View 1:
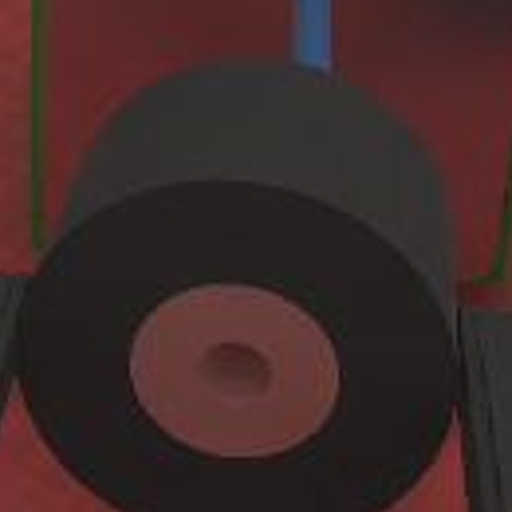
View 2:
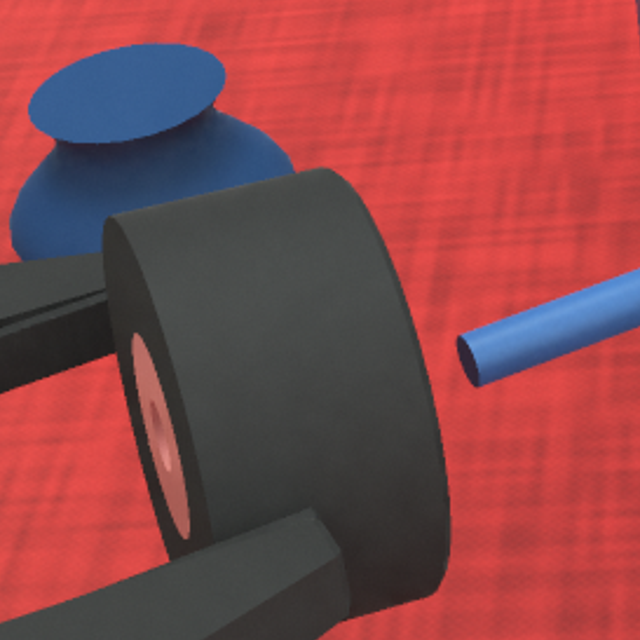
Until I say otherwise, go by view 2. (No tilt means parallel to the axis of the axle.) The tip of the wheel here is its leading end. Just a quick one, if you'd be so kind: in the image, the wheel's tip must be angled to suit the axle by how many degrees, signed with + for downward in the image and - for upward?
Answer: -5.8°

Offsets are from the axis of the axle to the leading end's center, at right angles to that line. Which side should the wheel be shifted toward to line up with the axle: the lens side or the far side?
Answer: the lens side

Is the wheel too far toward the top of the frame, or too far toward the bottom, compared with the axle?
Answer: Too far toward the top

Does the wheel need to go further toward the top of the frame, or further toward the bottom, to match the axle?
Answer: Further toward the bottom
